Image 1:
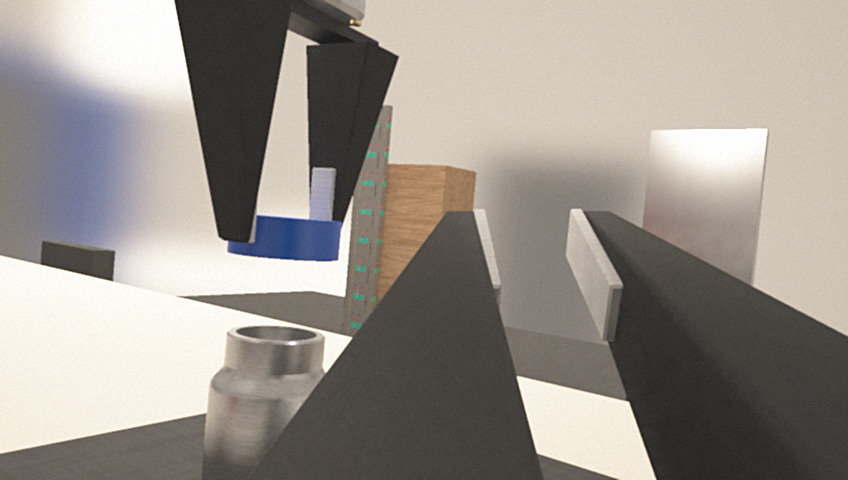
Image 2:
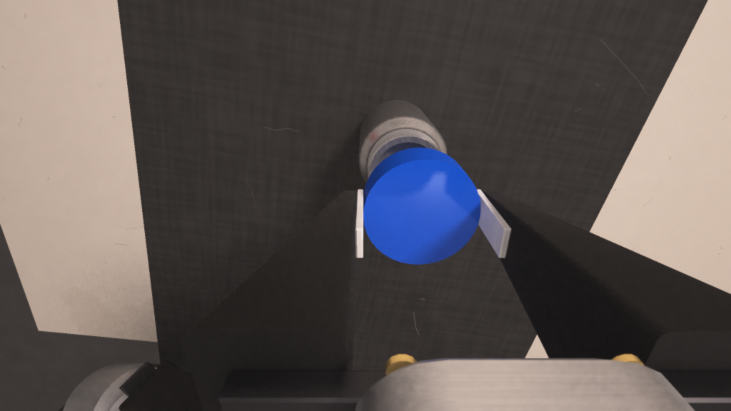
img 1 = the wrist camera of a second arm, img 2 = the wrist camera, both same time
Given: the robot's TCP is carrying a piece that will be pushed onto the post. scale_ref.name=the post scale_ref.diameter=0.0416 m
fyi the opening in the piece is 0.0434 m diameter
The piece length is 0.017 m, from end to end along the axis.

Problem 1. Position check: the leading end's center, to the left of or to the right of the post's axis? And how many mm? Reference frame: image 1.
0 mm

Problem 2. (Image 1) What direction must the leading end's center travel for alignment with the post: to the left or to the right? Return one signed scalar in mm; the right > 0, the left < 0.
0

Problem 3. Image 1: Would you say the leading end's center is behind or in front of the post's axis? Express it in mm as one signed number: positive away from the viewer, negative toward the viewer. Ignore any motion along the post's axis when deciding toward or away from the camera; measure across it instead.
0
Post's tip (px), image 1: (276, 332)
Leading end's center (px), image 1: (283, 256)
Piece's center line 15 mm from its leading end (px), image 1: (286, 221)
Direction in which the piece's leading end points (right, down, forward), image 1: [-0.09, 1.00, 0.02]
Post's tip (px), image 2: (406, 173)
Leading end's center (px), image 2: (416, 198)
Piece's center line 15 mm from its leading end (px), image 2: (421, 213)
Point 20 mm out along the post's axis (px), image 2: (411, 188)
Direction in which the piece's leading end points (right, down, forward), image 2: [0.00, -0.43, 0.91]
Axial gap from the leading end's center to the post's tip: 33 mm
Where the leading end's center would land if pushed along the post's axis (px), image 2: (407, 173)
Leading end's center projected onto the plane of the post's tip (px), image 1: (277, 332)
